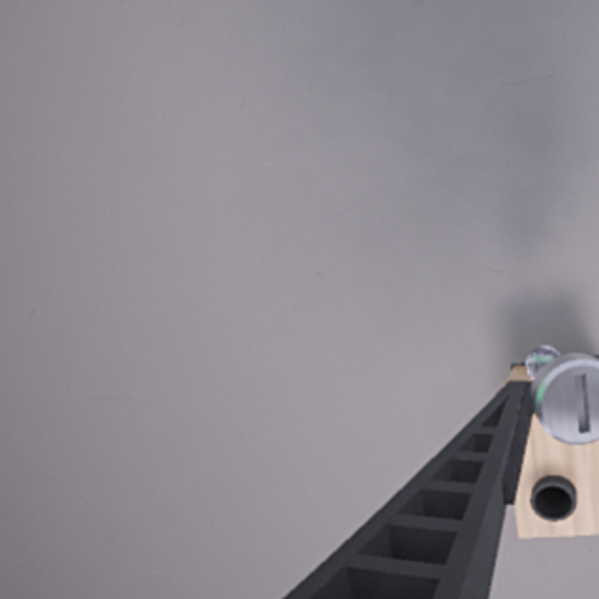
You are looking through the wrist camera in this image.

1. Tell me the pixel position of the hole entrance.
(553, 502)
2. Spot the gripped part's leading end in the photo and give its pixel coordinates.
(543, 362)
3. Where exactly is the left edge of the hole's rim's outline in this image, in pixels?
(534, 498)
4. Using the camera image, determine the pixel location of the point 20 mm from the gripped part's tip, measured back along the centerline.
(559, 380)
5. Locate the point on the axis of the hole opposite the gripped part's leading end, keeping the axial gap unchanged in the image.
(553, 504)
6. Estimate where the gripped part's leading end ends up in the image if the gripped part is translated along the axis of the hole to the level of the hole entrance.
(543, 361)
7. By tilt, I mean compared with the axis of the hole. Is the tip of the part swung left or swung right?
It's swung left.
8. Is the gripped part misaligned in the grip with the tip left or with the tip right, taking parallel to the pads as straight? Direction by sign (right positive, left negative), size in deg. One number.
-15
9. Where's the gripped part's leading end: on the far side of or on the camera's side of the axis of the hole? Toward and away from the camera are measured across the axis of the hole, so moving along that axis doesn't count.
Camera's side
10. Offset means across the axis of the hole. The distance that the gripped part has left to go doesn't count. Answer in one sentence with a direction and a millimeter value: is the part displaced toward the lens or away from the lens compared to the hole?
It is displaced 40.6 mm toward the lens.
